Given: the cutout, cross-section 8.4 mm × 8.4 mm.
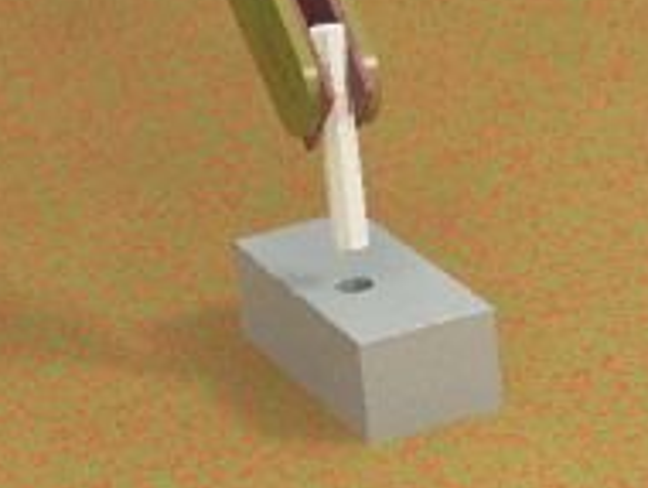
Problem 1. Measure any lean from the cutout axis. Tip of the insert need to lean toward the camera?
No
